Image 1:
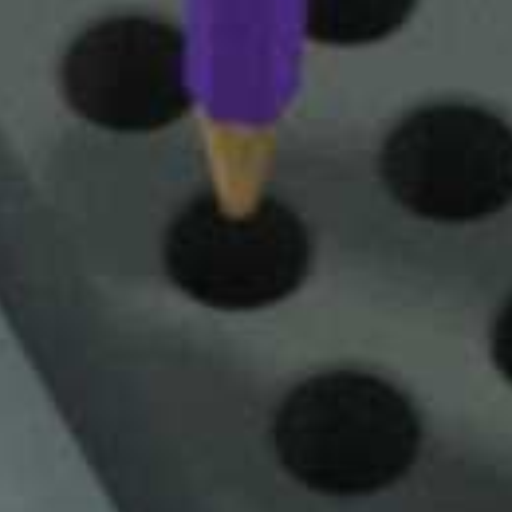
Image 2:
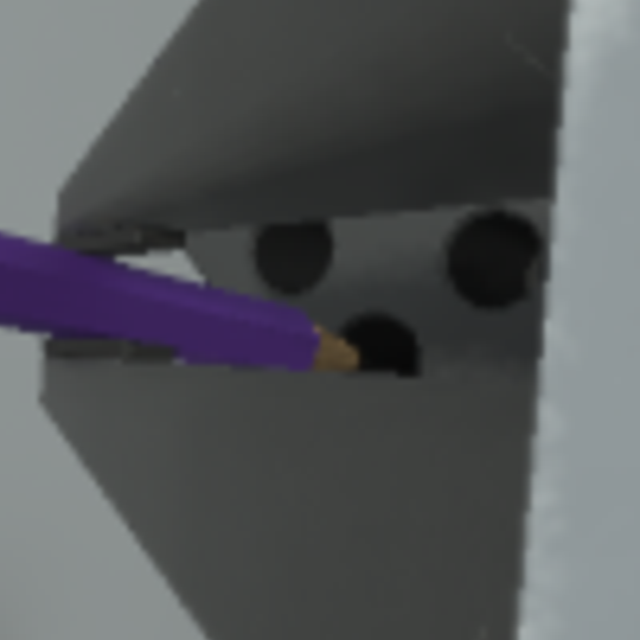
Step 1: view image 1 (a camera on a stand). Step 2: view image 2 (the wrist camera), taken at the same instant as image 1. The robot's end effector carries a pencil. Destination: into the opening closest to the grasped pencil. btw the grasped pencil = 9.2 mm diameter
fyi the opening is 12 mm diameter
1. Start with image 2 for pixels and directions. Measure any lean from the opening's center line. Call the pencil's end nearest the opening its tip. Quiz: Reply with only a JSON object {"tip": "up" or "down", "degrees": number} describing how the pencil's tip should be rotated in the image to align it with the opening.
{"tip": "up", "degrees": 3}

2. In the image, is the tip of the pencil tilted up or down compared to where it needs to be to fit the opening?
down

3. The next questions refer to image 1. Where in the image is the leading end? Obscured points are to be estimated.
(237, 240)

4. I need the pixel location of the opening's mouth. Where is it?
(237, 245)

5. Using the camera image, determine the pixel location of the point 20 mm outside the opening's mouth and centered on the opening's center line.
(239, 101)

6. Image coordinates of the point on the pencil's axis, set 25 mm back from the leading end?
(244, 45)

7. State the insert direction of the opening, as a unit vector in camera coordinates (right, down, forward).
[0.03, 0.47, 0.88]

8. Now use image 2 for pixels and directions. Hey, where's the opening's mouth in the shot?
(373, 362)

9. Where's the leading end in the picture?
(369, 363)

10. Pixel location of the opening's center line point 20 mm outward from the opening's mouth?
(291, 352)

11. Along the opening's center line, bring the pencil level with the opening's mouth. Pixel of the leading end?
(373, 364)

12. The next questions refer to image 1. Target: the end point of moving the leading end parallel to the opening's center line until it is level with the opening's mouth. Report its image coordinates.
(236, 247)
